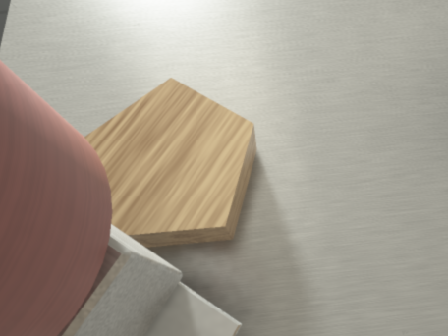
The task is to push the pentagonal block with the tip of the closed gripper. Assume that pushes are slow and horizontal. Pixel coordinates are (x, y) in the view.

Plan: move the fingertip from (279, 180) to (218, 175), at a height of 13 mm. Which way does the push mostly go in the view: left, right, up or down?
left

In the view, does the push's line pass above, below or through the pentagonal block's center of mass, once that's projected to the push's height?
Through it

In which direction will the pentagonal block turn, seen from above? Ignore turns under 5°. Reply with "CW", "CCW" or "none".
none
